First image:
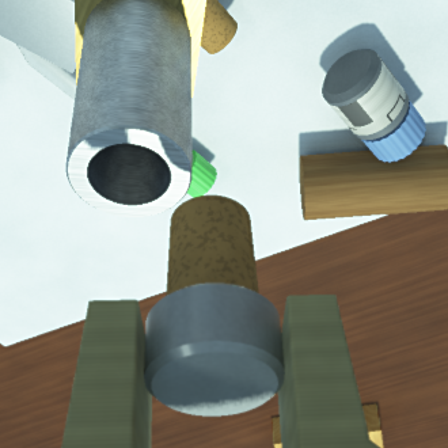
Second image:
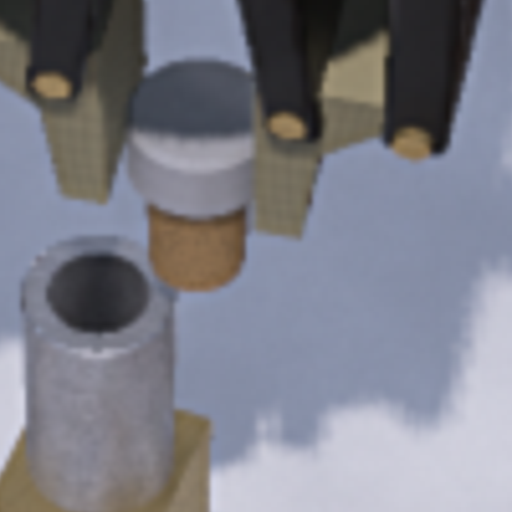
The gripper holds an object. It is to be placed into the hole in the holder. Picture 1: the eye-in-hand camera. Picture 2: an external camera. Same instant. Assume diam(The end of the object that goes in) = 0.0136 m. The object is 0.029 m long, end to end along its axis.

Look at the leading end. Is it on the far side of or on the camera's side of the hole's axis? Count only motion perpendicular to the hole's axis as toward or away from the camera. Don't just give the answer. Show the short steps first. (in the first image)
The first image: leading end at (210, 223), hole at (129, 175)
The second image: leading end at (196, 254), hole at (98, 293)
Let g be the gap along the axis, d the offset away from the first image's camera, and s the offset to the right in the first image
s ≈ 13.3 mm
In the first image it looks 6.2 mm out along the axis: 0.69 g + 0.72 d - 0.05 s = 6.2
In the second image it looks 4.9 mm out along the axis: 0.62 g - 0.74 d - 0.25 s = 4.9
Solving: g = 11.5 mm, d = -1.5 mm
=> camera's side
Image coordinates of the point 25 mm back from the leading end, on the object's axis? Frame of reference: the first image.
(214, 358)
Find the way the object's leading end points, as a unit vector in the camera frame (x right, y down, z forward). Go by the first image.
[-0.03, -0.81, 0.58]
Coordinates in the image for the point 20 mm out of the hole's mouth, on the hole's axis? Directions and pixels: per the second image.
(97, 198)
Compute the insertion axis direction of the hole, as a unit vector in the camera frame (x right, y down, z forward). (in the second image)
[0.07, 0.59, 0.81]
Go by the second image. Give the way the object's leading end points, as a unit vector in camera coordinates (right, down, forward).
[0.07, 0.59, 0.81]
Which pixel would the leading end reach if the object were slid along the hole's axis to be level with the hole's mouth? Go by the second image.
(195, 308)
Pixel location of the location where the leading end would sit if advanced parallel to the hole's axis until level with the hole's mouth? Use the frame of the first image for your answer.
(209, 172)
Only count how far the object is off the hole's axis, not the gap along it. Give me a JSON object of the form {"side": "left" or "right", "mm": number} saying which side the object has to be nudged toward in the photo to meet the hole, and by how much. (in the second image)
{"side": "left", "mm": 13.1}
